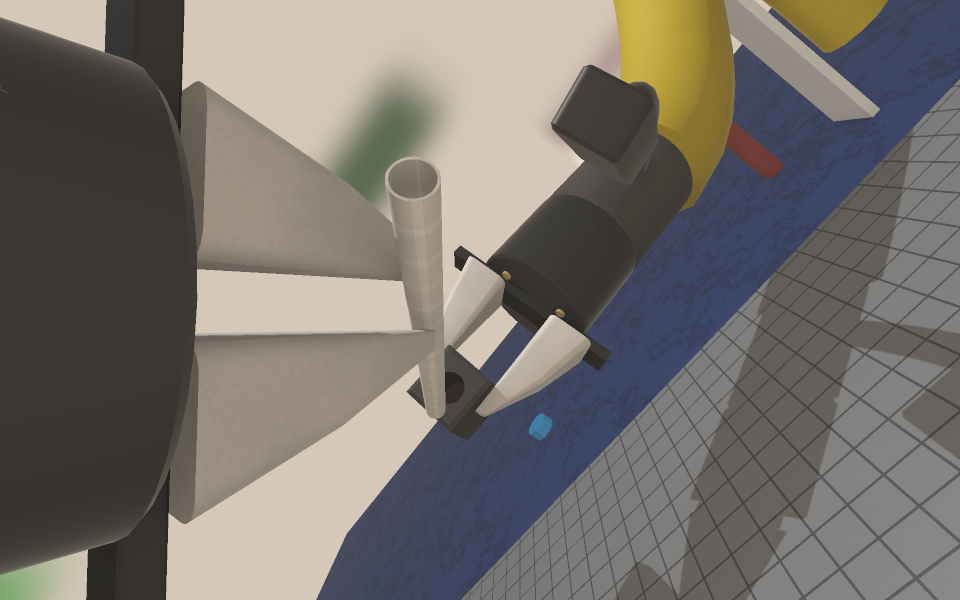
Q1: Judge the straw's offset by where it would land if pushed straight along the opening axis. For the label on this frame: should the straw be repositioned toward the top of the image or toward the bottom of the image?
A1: Top
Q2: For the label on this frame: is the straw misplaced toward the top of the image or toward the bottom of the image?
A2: Bottom
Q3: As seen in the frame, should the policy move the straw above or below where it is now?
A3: Above
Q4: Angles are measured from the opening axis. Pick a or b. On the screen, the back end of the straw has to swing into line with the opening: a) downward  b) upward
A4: a
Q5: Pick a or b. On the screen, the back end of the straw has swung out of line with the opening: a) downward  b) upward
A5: b
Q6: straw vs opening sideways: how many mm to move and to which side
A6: 4.1 mm, right
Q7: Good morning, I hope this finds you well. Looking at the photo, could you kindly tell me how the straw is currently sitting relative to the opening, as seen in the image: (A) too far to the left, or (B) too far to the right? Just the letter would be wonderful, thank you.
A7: A
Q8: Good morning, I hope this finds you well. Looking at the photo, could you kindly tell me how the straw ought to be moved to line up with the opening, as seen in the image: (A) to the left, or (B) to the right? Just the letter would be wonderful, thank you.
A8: B
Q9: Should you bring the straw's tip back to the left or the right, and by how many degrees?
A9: The right, 9°
